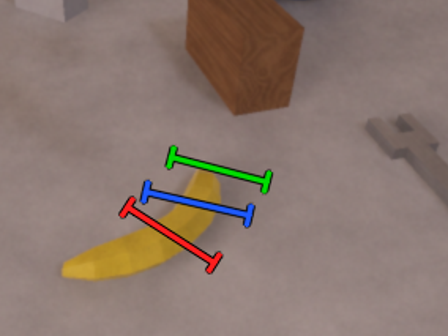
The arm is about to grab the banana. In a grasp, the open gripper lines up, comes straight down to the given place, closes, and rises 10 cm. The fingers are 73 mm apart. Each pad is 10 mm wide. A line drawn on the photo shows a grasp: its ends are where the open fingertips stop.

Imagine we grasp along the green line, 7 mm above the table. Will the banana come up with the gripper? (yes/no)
no
